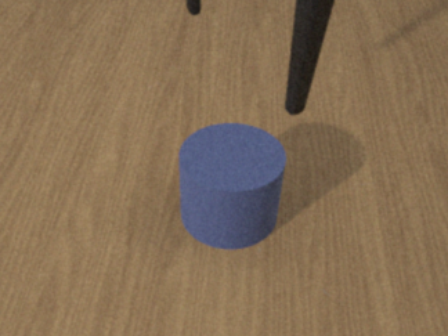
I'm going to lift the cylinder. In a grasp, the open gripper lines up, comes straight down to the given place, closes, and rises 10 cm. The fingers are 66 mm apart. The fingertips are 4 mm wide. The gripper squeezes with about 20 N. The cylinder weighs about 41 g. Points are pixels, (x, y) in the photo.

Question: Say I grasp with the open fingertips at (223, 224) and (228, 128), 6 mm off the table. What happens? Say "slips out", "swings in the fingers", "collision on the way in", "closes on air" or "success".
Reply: collision on the way in
